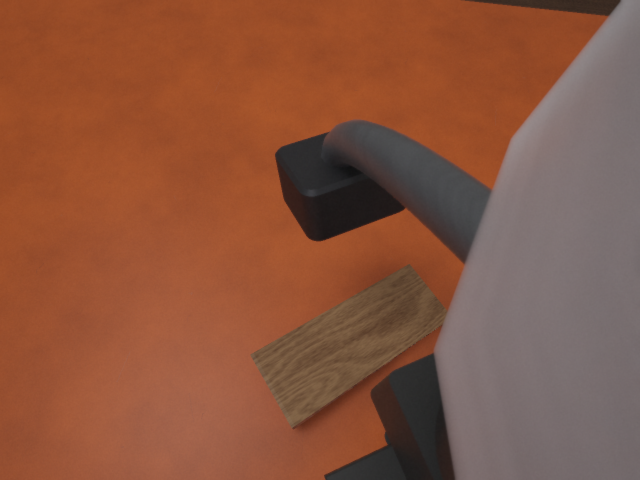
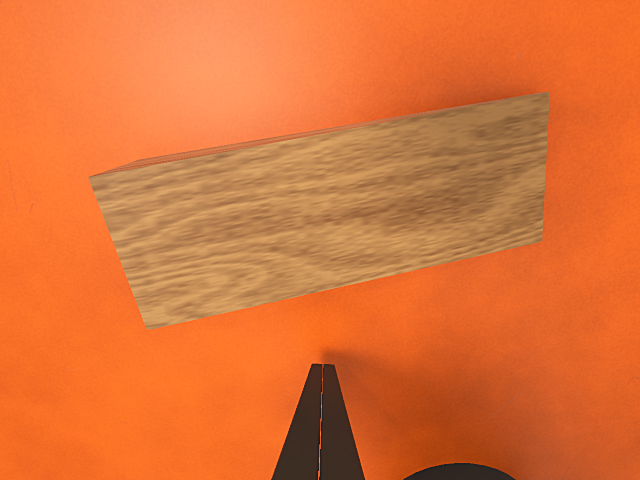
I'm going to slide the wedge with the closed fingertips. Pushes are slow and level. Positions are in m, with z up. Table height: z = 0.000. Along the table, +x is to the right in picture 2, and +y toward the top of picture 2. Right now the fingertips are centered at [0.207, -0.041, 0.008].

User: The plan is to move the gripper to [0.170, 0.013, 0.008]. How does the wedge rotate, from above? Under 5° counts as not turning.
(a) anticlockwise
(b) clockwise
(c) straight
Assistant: b
